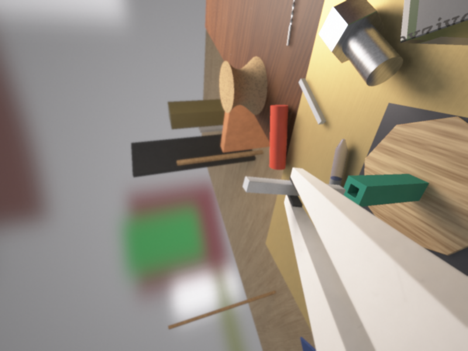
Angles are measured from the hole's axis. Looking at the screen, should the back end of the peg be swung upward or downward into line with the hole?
downward
